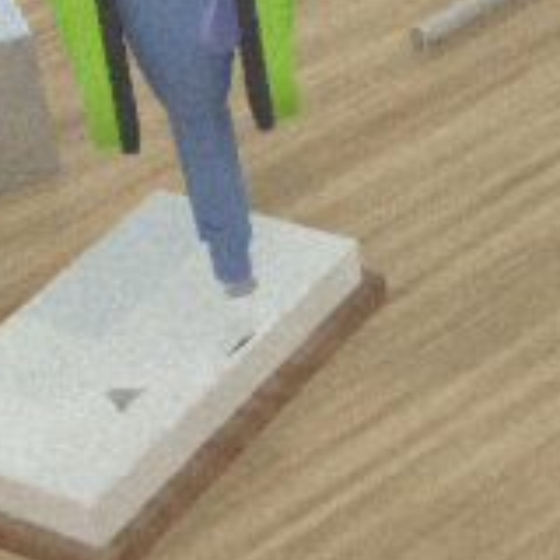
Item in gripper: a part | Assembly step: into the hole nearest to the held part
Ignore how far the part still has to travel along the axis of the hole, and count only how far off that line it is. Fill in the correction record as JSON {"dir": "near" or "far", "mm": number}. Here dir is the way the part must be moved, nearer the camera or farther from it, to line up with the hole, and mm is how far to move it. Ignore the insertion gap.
{"dir": "far", "mm": 5.4}
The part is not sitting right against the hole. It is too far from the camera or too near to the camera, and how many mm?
Too near to the camera, by 5.4 mm.
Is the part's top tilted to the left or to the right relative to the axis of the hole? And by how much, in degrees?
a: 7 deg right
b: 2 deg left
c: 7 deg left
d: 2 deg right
b
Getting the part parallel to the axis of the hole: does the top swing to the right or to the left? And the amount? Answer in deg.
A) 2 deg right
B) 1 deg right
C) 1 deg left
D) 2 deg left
A
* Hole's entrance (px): [239, 286]
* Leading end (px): [234, 273]
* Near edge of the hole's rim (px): [240, 297]
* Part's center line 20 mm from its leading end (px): [206, 148]
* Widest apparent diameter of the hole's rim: 39 px
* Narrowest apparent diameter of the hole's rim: 22 px
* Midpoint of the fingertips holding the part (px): [196, 128]
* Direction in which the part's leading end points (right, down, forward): [0.17, 0.84, 0.51]
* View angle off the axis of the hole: 55 deg
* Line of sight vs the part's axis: 58 deg
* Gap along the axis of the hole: 6.0 mm
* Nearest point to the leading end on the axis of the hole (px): [233, 251]
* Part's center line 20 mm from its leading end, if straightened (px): [213, 150]
